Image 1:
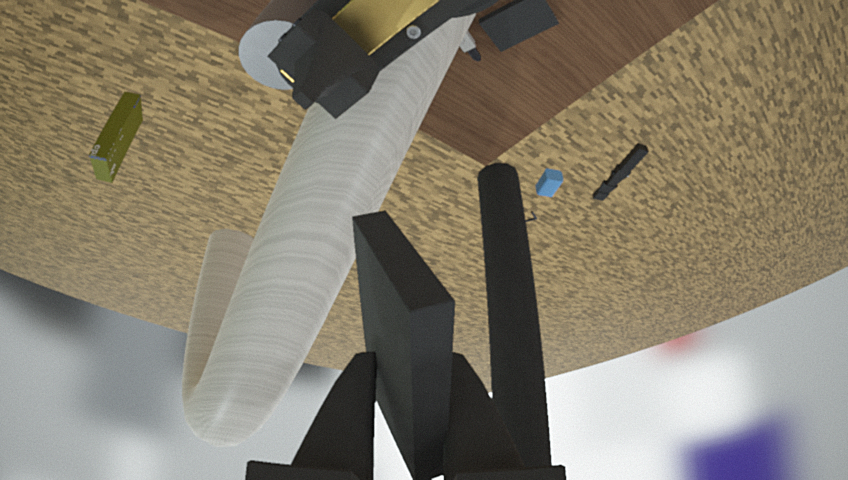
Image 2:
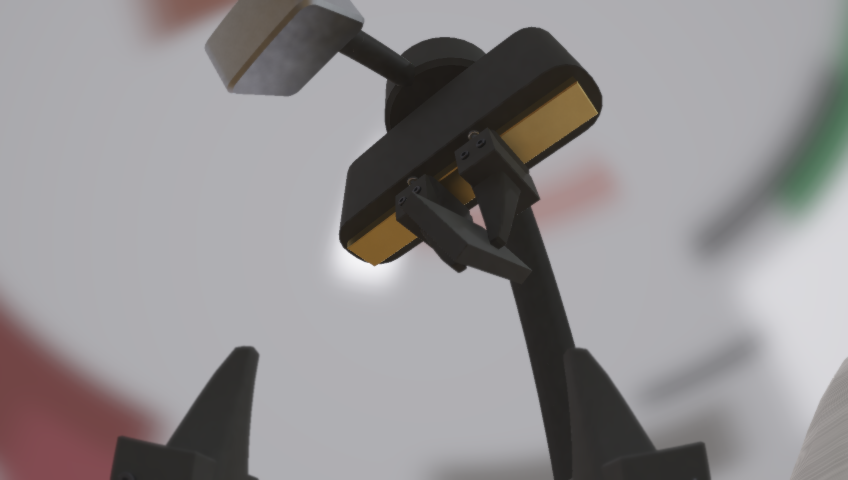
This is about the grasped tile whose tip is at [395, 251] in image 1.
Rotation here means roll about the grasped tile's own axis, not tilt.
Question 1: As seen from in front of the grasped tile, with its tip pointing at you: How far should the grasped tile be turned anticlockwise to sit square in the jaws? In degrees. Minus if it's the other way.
-22.7
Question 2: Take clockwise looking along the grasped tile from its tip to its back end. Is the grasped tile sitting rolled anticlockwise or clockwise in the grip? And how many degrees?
22.7 deg anticlockwise
